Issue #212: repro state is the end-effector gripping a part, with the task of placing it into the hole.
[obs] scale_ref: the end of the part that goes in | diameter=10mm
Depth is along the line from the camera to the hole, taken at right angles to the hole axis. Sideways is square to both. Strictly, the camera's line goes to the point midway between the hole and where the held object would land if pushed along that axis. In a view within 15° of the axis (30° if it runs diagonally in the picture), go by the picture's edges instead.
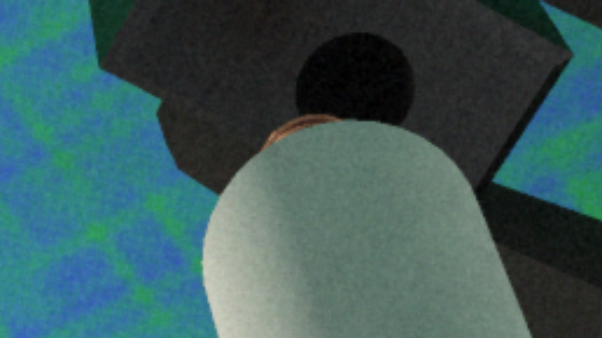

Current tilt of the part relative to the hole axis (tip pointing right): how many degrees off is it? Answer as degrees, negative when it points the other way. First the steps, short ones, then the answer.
Tip at (313, 165)
30 mm back along its center line: (362, 311)
If it were straight, that would be at (362, 311)
The difference has a component of 0.0 px right
At about 13.17 px/mm, that's 0.0 / 13.17 = 0.0 mm
Its back end leans asin(0.0 / 30) = 0° that way
=> 0
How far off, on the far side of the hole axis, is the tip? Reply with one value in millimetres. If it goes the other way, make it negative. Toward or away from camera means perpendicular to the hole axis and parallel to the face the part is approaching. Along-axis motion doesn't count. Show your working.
Tip at (313, 165), hole at (355, 91)
Gap along the axis ≈ 18.7 mm
Pushed straight in, it lands at (287, 90)
Its miss has a component of 25.8 px toward the camera
Scale that way ≈ 10.13 px/mm
Offset = 25.8 / 10.13 = 2.5 mm
=> -2.5
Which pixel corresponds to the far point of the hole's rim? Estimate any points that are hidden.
(374, 144)
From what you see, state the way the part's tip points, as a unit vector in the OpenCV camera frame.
[-0.06, -0.55, 0.83]
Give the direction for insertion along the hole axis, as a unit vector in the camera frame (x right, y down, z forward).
[-0.06, -0.55, 0.83]
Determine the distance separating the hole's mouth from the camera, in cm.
23.3 cm
